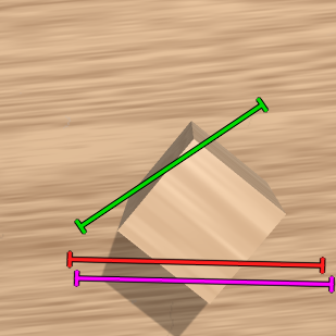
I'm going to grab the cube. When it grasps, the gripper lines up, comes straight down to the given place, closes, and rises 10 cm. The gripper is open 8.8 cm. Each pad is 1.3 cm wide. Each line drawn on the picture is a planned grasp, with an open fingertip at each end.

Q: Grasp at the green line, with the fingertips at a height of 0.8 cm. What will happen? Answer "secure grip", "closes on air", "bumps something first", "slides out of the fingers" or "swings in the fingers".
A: secure grip
